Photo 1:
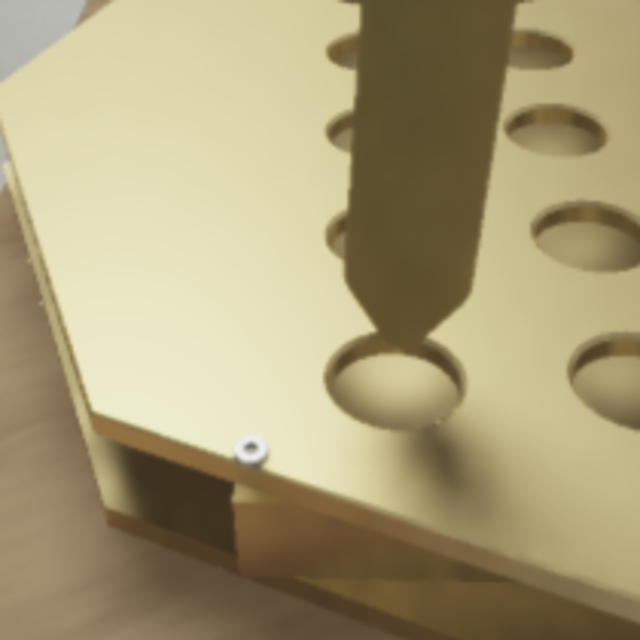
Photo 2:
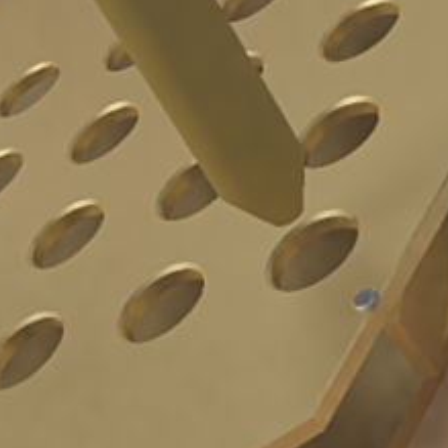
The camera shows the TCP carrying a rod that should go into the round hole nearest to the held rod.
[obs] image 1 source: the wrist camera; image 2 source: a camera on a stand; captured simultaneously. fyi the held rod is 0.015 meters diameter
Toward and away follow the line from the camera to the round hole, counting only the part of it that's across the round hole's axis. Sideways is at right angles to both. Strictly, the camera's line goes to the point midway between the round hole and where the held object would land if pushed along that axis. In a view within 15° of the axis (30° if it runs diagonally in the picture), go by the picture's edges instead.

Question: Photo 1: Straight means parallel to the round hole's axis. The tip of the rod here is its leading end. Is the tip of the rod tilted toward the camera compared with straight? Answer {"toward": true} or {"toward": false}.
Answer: {"toward": false}

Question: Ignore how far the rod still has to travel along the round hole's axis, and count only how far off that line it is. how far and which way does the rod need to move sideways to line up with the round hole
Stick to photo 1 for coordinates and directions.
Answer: 0.6 mm left

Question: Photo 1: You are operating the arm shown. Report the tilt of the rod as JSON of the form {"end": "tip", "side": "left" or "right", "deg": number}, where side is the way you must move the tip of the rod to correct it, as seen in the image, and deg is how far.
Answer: {"end": "tip", "side": "right", "deg": 3}

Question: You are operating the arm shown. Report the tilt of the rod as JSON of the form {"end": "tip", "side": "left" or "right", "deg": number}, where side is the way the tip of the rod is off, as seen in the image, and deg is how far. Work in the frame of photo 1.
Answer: {"end": "tip", "side": "left", "deg": 3}
